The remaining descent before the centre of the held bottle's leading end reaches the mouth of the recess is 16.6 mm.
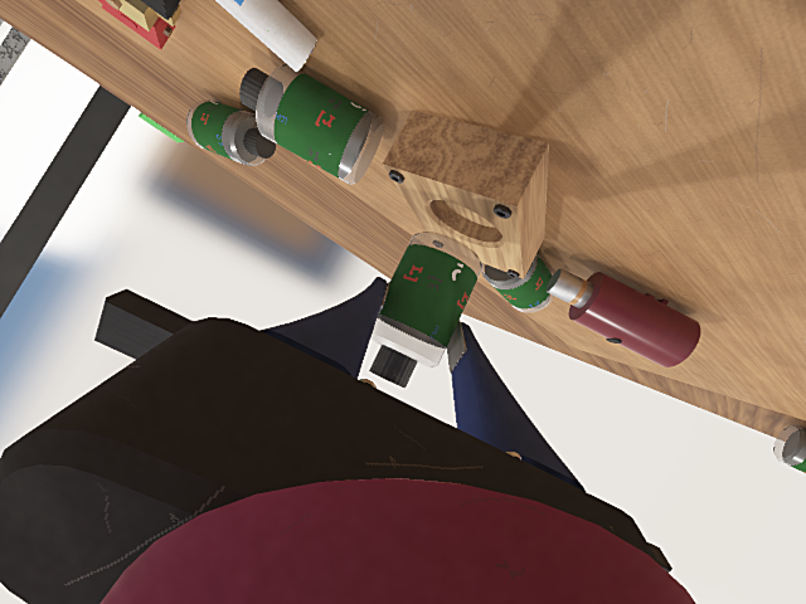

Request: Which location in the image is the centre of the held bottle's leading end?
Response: (448, 249)
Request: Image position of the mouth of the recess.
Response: (463, 225)
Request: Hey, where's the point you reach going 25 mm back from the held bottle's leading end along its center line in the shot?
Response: (424, 300)
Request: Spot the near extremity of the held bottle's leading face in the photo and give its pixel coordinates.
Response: (454, 238)
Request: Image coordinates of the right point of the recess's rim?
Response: (498, 243)
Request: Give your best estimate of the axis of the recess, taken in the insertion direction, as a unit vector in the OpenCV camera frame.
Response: [0.46, -0.88, 0.08]
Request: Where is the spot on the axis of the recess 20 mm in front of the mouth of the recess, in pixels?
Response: (444, 262)
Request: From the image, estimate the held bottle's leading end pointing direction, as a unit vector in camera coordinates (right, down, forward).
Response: [0.43, -0.89, 0.16]
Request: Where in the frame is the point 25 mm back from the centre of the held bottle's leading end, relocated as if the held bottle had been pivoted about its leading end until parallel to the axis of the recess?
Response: (422, 300)
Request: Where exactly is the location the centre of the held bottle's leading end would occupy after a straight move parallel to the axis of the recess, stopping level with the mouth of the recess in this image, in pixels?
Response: (465, 217)
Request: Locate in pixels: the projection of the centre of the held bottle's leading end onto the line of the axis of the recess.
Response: (447, 256)
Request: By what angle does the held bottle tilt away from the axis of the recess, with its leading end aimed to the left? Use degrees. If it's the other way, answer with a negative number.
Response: +2
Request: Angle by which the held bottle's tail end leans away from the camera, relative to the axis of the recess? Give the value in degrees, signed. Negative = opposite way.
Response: -5
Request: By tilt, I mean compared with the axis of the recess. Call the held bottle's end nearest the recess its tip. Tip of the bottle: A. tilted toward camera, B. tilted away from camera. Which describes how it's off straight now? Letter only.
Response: B
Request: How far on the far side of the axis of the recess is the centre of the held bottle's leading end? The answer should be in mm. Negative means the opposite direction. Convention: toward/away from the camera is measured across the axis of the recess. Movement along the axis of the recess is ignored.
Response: -11.0
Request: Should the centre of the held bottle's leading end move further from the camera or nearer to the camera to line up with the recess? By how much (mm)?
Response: Further, 11.0 mm
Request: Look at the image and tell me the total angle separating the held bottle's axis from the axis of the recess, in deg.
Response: 5 degrees
